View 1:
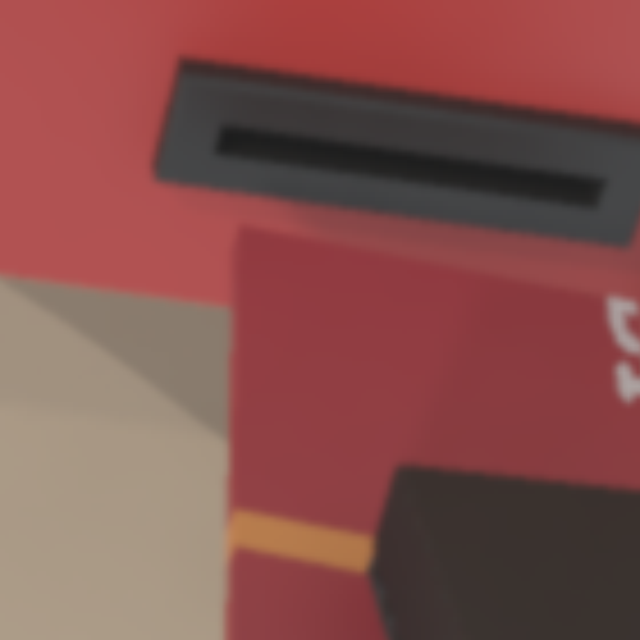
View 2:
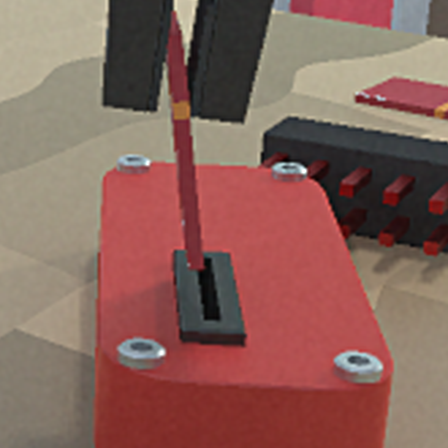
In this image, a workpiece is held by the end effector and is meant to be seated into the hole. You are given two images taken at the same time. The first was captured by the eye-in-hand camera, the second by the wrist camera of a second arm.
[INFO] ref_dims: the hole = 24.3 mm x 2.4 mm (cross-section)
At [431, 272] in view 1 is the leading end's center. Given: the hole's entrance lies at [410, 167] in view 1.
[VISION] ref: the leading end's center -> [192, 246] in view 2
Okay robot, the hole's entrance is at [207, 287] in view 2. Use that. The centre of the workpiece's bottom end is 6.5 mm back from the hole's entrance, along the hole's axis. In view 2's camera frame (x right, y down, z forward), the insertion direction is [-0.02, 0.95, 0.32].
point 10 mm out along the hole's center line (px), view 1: [437, 274]
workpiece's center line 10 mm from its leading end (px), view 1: [440, 406]
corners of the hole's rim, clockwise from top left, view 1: [221, 124], [608, 179], [597, 209], [213, 154]
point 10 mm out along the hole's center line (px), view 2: [213, 221]
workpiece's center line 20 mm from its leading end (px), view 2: [179, 107]
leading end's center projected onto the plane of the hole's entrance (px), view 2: [188, 288]
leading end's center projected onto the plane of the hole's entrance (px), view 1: [414, 202]

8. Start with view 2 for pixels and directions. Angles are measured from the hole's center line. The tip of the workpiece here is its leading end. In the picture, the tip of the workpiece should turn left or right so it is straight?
left

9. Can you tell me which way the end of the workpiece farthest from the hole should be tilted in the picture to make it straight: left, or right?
Right

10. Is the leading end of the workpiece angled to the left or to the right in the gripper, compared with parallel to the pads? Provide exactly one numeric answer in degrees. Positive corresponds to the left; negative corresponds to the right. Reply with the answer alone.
-14

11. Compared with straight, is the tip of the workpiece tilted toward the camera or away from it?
The tip is tilted 4° toward the camera.

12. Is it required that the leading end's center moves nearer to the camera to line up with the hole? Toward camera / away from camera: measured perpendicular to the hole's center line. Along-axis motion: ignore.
no
